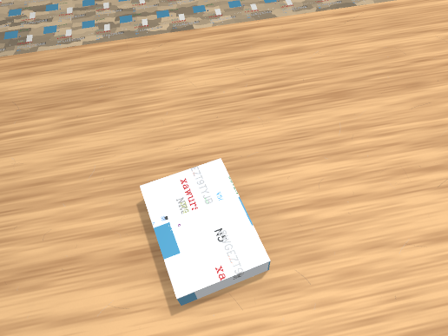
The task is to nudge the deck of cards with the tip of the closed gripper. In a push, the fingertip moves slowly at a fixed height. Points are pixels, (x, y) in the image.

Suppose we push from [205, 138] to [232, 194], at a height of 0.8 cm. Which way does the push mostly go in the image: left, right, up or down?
down

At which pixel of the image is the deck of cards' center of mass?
[202, 226]

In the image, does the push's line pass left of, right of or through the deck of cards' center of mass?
Right of it

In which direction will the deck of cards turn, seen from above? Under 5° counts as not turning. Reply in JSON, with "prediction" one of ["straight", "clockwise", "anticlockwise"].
{"prediction": "clockwise"}
